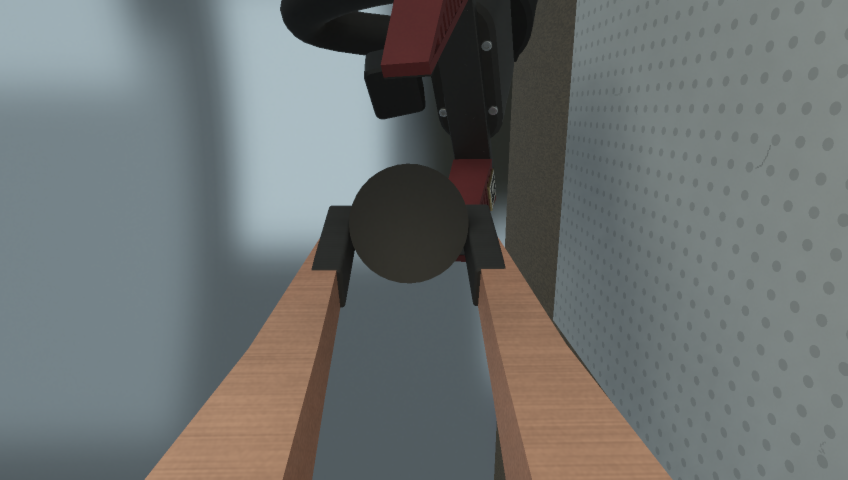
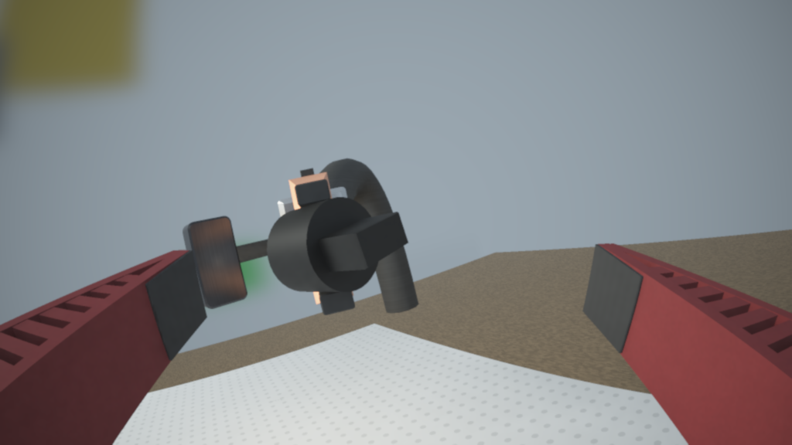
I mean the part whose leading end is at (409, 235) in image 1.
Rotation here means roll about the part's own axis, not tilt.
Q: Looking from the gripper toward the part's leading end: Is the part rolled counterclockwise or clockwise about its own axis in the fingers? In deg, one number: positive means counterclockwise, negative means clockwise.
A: -9

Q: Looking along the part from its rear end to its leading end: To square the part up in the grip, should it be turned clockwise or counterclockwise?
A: counterclockwise

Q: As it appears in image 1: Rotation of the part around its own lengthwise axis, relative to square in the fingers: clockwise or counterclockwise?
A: clockwise
